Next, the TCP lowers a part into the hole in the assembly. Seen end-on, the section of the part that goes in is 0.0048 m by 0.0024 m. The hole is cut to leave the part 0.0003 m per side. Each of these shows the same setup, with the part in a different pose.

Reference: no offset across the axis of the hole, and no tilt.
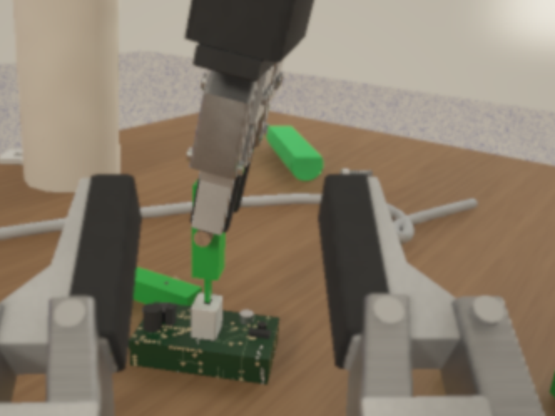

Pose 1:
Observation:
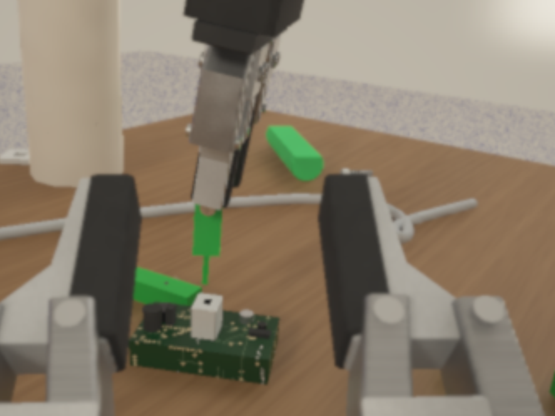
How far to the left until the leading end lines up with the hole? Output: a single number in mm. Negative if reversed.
-1
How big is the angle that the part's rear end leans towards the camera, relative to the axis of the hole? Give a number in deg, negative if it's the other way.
-15
